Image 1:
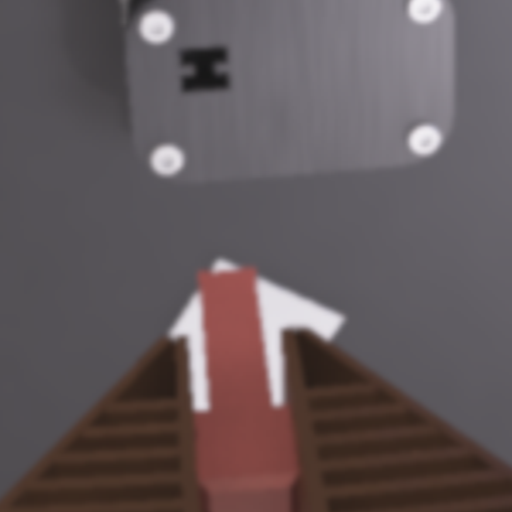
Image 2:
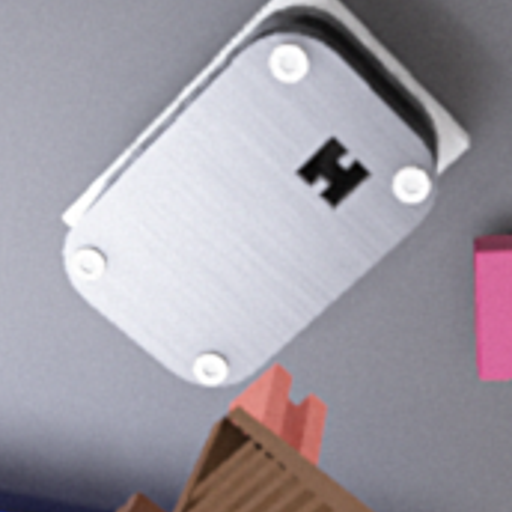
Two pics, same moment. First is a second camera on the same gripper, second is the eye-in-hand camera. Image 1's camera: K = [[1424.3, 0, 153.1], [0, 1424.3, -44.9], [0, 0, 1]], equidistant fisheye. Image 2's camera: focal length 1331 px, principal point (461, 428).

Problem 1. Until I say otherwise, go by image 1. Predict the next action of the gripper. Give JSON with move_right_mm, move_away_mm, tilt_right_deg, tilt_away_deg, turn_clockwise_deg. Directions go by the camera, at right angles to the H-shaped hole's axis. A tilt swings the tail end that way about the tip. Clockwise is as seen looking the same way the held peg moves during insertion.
{"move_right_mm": 0.1, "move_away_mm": 0.0, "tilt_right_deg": 0, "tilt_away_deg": 0, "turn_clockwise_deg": 0}
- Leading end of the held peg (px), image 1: (228, 293)
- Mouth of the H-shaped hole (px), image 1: (204, 70)
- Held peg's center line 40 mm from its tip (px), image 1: (249, 500)
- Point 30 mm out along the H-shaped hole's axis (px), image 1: (213, 149)
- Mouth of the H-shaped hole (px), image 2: (333, 173)
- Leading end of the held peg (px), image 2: (278, 405)
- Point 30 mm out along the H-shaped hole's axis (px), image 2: (314, 252)
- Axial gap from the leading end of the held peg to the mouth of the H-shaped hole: 70.3 mm
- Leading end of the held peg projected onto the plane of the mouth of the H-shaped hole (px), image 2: (333, 172)
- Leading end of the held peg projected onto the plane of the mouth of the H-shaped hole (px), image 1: (203, 70)
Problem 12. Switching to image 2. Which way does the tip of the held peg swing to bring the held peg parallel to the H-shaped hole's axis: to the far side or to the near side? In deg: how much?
Hard to tell from this view: somewhere between 20° to the near side and 11° to the far side. I'd look again from closer, or from another side.
